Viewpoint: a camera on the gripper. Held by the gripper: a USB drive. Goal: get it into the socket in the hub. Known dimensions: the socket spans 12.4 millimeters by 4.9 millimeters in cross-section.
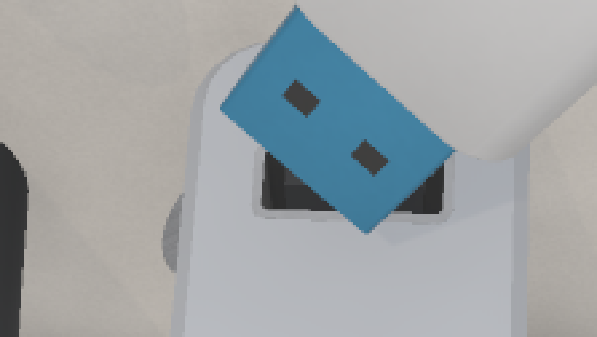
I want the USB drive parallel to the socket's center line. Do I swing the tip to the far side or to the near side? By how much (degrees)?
5.7° to the near side
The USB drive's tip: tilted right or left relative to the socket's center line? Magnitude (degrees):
30.7° left
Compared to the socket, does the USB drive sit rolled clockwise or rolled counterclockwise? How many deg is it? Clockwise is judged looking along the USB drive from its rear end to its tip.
24.3° clockwise
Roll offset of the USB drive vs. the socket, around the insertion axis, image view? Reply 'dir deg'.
cw 24.3
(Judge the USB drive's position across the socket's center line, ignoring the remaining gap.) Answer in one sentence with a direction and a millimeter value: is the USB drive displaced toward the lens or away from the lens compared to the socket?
It is displaced 2.5 mm toward the lens.
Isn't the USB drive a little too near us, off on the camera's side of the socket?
Yes
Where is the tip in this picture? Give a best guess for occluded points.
[307, 152]
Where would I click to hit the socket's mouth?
[353, 181]
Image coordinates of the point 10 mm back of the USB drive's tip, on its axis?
[387, 65]
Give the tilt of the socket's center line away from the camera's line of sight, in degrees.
36.3
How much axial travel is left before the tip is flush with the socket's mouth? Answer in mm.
6.7 mm
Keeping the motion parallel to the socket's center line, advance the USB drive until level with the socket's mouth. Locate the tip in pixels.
[313, 215]
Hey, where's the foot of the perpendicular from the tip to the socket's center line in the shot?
[350, 116]
